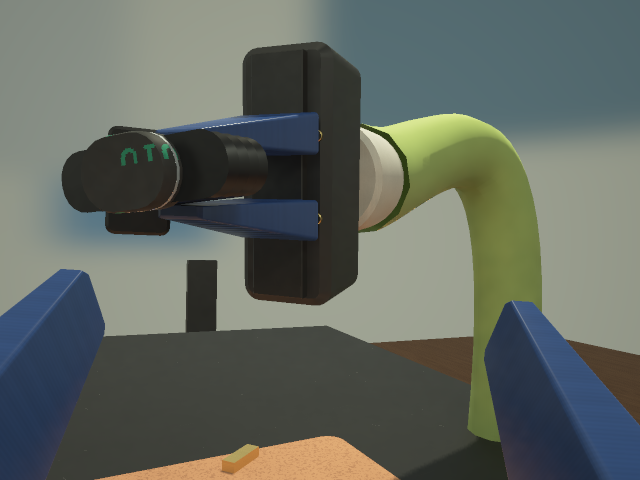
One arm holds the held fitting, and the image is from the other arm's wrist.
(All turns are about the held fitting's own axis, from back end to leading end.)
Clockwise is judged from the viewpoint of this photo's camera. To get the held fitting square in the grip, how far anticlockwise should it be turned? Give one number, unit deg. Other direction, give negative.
-7.0
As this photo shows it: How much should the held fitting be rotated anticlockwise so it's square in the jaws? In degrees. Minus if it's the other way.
-7.0
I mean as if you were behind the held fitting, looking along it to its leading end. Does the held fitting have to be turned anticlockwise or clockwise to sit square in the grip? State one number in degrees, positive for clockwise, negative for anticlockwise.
-7.0
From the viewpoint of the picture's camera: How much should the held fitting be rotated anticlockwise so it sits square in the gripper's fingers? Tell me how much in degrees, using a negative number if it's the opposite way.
-7.0
